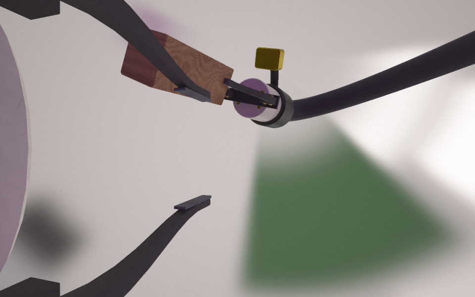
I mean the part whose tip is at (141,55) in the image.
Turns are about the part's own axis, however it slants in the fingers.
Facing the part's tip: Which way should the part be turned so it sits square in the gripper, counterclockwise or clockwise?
Counterclockwise
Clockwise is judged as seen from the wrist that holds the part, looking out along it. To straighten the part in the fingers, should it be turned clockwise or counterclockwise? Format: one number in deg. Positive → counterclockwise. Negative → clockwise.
-9
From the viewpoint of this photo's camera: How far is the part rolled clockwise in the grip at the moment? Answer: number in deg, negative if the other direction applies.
9
